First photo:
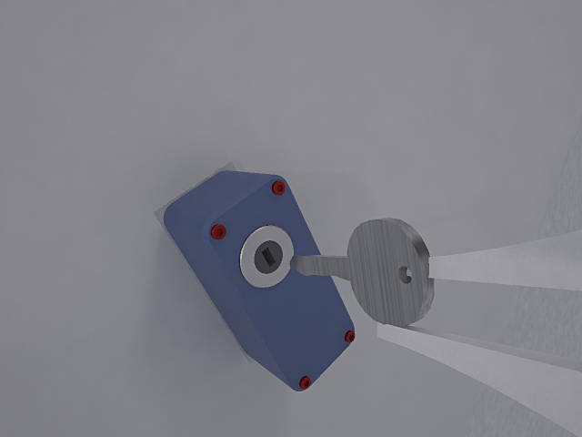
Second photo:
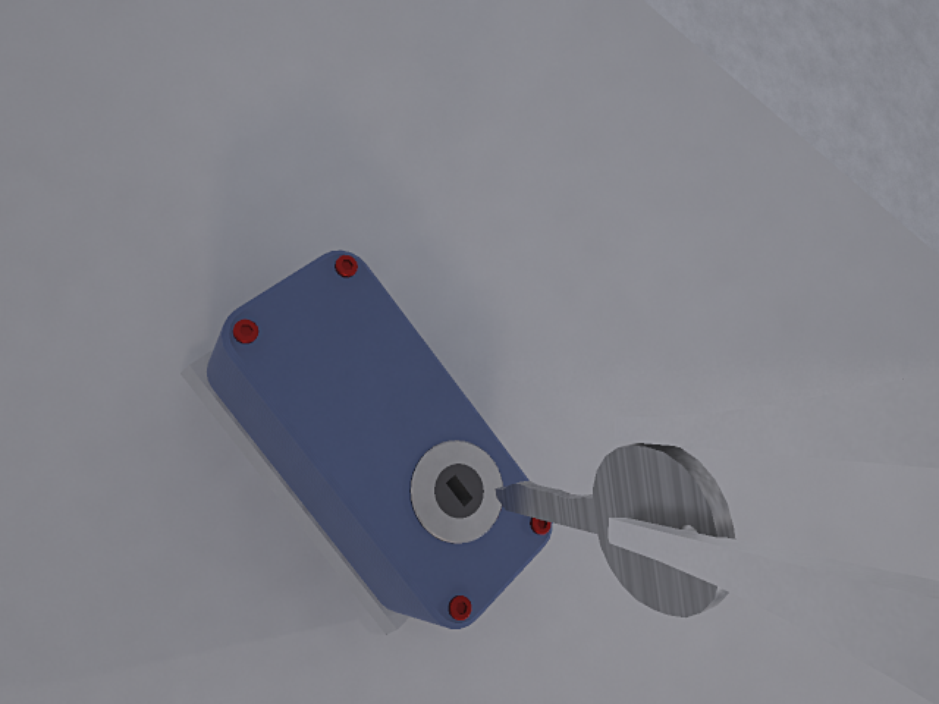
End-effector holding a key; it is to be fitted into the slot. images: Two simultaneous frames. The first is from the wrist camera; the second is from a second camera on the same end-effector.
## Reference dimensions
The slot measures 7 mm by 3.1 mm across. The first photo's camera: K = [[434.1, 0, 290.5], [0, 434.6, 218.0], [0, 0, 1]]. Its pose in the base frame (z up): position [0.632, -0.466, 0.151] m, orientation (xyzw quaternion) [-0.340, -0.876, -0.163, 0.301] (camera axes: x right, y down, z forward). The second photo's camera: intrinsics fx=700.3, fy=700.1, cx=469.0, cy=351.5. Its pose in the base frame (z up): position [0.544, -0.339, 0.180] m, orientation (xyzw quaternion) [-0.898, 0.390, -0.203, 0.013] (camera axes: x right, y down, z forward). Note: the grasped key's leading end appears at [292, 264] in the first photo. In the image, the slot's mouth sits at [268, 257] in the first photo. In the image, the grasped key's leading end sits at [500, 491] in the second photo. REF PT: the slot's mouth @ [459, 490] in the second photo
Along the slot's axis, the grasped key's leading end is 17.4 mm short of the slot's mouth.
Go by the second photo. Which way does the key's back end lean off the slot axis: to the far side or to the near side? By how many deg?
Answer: far side, 5 degrees

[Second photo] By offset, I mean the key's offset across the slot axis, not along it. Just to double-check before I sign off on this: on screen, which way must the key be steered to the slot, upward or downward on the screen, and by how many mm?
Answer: Upward, 1.3 mm

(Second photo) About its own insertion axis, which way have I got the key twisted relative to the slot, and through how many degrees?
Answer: Clockwise, through 27 degrees.

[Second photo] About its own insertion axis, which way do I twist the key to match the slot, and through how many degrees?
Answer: Counterclockwise, through 27 degrees.

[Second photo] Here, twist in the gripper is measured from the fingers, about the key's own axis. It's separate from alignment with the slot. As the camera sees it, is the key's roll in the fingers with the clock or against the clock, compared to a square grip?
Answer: against the clock

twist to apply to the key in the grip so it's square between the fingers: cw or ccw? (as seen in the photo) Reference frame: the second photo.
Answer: cw

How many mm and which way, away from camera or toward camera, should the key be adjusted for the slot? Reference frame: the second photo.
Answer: 1.6 mm toward the camera.

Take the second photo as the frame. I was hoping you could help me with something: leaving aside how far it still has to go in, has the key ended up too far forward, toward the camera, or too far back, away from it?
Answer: back

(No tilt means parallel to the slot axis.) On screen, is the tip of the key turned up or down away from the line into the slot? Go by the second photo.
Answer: up

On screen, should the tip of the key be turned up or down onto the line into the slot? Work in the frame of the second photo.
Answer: down
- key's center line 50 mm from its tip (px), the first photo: [403, 272]
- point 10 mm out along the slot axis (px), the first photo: [284, 263]
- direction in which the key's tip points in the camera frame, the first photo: [-0.51, 0.05, 0.86]
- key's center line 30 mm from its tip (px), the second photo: [595, 512]
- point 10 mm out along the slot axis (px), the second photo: [477, 488]
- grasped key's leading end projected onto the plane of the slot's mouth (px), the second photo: [466, 495]
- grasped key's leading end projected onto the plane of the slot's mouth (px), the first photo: [265, 253]

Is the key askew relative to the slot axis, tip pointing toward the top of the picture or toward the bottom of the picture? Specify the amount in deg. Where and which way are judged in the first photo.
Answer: down, 8 degrees

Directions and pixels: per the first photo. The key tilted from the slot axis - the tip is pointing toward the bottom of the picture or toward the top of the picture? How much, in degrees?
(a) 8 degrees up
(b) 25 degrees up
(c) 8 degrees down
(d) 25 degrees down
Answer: c

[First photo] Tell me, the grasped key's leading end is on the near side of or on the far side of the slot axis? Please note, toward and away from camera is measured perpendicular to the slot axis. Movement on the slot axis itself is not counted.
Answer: near side

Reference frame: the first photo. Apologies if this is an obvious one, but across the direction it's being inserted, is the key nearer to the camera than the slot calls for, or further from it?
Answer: nearer
